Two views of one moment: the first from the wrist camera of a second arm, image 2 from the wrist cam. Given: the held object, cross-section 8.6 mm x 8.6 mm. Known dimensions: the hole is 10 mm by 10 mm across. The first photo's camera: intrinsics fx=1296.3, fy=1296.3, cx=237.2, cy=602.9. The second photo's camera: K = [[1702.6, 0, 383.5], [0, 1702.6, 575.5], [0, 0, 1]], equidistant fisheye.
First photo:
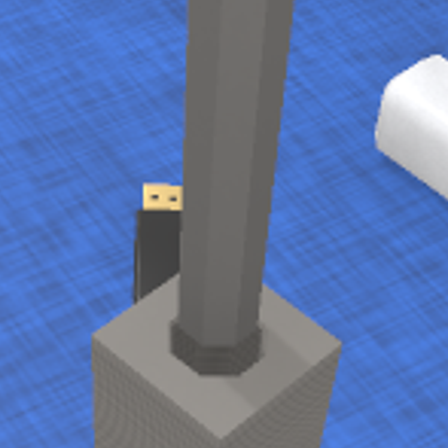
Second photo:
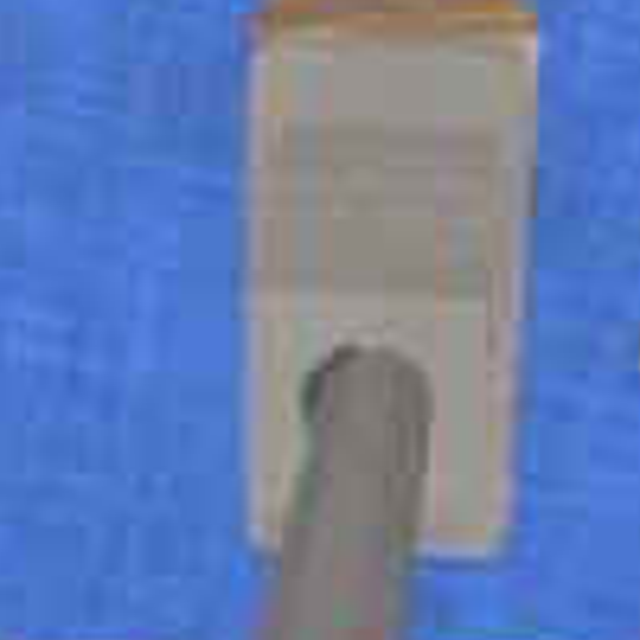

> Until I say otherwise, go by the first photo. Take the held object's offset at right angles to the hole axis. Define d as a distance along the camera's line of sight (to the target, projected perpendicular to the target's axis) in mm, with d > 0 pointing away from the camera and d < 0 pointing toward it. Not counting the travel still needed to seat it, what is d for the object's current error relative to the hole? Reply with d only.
1.9

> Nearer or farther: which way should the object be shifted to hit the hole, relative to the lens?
Nearer

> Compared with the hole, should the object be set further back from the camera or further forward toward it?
Further forward

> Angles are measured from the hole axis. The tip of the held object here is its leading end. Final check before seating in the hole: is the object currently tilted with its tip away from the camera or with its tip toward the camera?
It is tilted with its tip 2.1° away from the camera.

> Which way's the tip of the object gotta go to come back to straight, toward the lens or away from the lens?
Toward

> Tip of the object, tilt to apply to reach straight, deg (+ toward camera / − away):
2.1°
